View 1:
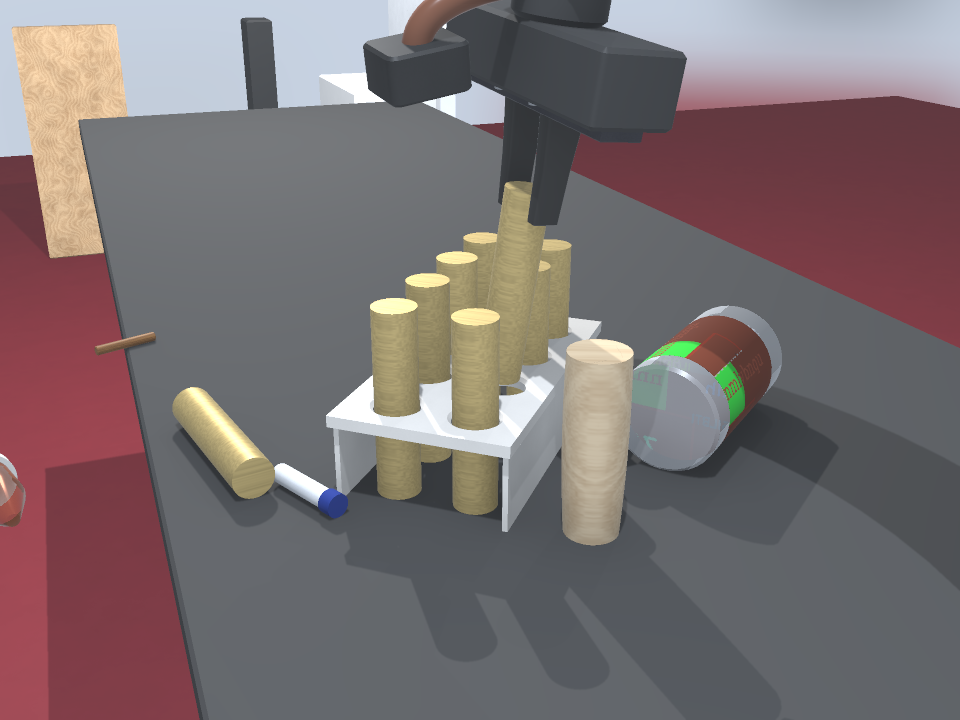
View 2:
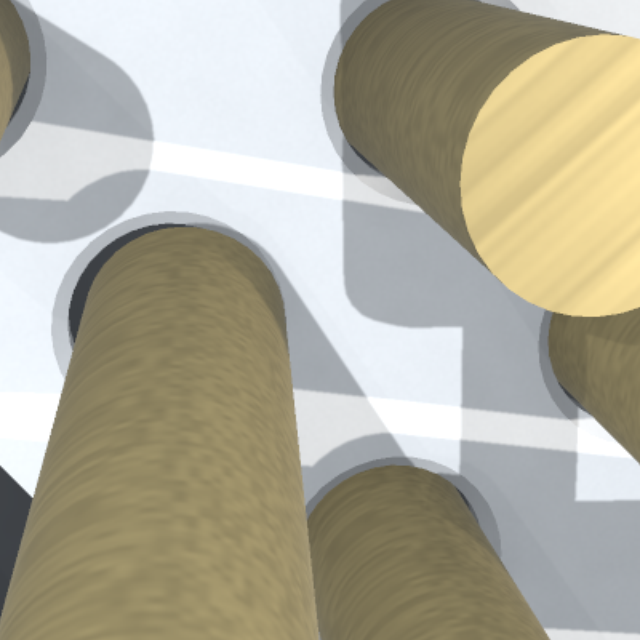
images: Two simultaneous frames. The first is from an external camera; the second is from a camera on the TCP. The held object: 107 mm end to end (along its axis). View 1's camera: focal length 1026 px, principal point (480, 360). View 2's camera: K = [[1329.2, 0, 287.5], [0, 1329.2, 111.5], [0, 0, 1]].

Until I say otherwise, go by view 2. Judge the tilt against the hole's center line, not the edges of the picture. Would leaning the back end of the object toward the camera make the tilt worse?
No

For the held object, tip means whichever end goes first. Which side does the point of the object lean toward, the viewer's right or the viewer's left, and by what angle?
The viewer's right, 6°

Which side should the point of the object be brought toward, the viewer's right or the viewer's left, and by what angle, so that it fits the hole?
The viewer's left, 6°

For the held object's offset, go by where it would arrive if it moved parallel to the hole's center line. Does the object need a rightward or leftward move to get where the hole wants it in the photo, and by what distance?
Leftward, 1.9 mm

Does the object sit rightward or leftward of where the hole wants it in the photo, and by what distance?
Rightward, 1.9 mm

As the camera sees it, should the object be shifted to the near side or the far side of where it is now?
the far side

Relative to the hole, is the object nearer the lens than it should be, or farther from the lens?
Nearer
